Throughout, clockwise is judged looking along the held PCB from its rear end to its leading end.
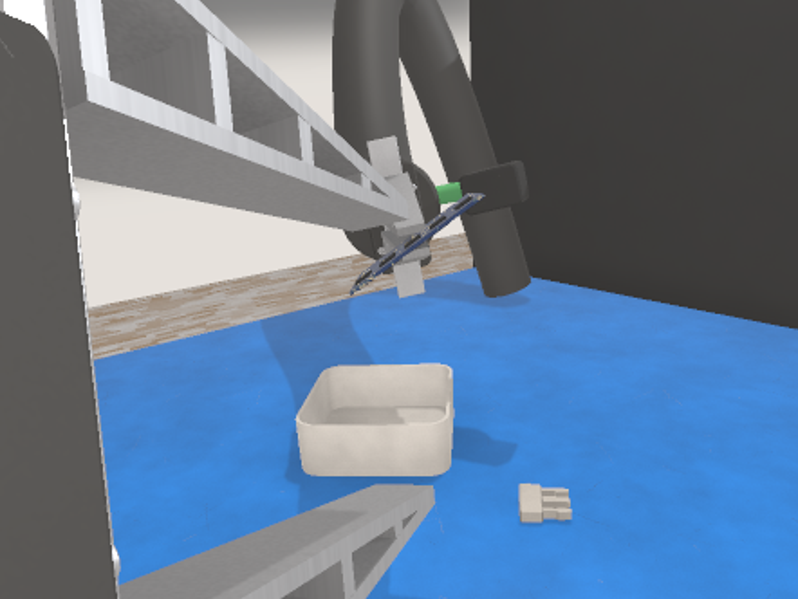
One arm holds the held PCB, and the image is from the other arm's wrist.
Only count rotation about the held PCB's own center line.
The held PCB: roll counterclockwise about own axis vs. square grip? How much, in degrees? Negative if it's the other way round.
-25
